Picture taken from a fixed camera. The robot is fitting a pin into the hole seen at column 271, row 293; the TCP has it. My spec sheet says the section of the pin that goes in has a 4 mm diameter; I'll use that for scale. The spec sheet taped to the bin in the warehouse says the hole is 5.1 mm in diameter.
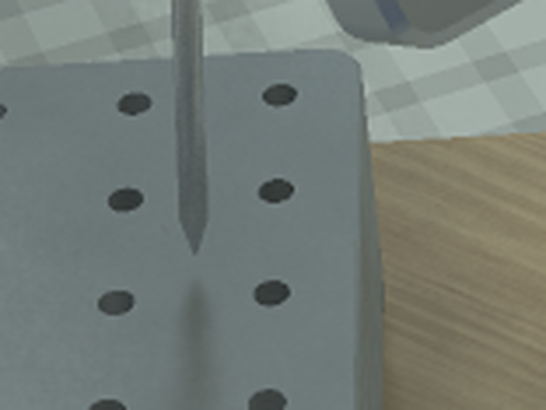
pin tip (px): [195, 253]
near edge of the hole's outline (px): [273, 305]
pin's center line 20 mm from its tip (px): [190, 133]
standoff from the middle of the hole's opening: 2.3 mm
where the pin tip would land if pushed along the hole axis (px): [197, 266]
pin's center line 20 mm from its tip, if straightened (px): [179, 142]
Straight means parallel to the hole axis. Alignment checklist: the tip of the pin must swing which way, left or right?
right
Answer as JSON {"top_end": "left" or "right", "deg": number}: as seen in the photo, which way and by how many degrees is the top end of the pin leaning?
{"top_end": "right", "deg": 5}
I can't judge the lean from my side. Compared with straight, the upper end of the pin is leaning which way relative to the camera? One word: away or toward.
away
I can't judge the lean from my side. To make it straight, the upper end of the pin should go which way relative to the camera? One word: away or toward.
toward
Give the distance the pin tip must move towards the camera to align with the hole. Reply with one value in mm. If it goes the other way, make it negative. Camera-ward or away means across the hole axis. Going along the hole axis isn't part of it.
+7.7
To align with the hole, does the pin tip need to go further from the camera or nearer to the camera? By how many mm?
7.7 mm nearer
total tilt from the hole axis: 7°
